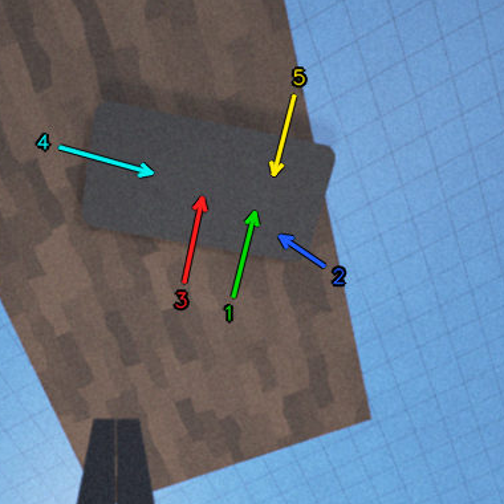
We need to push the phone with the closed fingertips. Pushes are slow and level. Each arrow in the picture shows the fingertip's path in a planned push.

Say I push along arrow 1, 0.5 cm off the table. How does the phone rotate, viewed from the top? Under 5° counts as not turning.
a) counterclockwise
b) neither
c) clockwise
a
